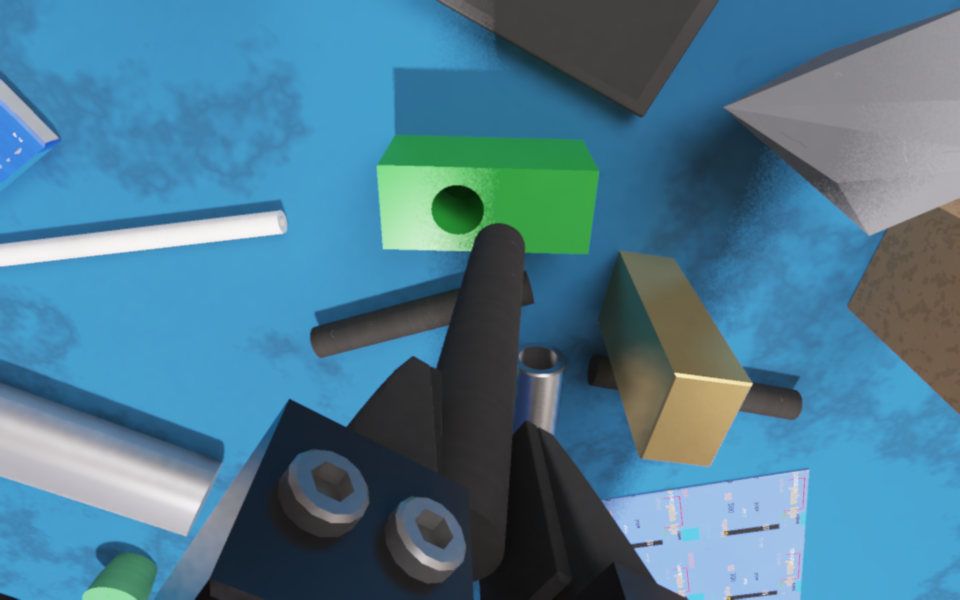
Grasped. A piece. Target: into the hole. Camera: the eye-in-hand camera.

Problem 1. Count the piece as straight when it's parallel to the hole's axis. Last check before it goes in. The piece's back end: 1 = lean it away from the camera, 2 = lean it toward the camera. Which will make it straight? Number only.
1

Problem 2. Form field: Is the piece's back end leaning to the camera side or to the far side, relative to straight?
The back end leans 3° to the camera side.

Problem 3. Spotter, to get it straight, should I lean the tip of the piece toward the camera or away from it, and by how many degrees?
Toward the camera, 3°

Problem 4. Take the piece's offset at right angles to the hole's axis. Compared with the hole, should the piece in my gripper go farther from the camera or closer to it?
It should go farther from the camera.

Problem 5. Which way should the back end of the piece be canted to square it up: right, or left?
It should be canted right.

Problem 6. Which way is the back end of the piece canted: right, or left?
It's canted left.

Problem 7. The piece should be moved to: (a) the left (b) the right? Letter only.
a
